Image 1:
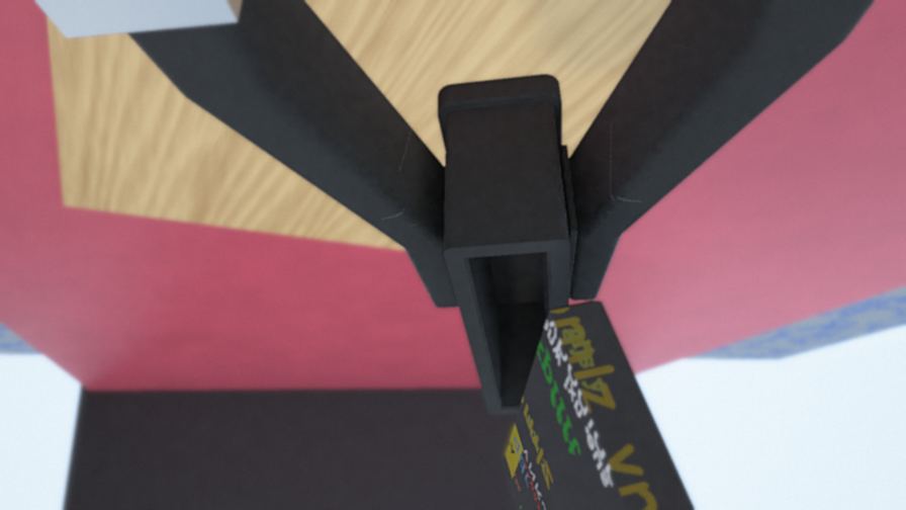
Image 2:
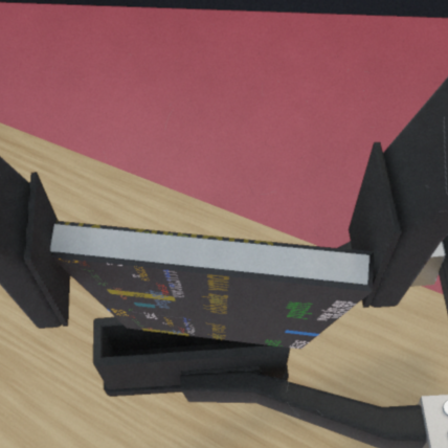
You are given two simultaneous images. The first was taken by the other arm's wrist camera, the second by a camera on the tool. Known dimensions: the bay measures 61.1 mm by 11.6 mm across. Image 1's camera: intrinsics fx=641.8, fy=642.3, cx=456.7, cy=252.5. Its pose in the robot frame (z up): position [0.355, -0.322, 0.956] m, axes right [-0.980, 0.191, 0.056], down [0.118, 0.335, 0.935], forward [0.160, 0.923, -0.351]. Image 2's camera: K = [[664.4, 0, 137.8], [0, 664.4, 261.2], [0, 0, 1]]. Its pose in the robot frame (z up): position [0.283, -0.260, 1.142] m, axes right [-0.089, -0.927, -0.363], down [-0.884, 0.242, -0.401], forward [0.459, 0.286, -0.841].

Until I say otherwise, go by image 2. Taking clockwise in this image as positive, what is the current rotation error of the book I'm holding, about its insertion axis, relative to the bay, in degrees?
+11°

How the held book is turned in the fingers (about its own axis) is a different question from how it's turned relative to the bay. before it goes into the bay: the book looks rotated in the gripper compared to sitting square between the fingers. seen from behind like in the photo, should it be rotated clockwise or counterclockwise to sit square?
counterclockwise

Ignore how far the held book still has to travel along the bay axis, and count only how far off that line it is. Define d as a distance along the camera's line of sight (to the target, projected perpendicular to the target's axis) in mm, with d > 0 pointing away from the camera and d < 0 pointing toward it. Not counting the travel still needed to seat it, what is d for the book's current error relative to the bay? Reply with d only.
-3

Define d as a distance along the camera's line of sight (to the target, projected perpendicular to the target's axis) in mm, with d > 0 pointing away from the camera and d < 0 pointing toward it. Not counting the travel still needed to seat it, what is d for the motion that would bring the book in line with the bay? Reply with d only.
3

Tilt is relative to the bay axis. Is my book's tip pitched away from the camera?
Yes.

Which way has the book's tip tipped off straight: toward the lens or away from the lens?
Away from the lens, by 14°.
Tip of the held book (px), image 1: (539, 394)
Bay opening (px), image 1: (519, 348)
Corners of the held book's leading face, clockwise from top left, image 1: (553, 305), (592, 298), (530, 451), (505, 457)
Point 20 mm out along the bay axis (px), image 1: (525, 457)
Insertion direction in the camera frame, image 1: [0.00, -0.83, 0.56]
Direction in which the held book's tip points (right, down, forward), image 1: [-0.24, -0.78, 0.57]
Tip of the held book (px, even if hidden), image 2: (213, 327)
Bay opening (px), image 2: (188, 335)
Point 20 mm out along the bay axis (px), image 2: (184, 312)
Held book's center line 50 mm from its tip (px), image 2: (211, 303)
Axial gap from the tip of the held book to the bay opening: 13 mm
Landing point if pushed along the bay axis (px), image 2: (214, 341)
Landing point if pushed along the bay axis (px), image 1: (534, 325)

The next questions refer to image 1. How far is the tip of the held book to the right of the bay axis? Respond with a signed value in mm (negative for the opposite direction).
+3

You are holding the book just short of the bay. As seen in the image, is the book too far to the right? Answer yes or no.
Yes
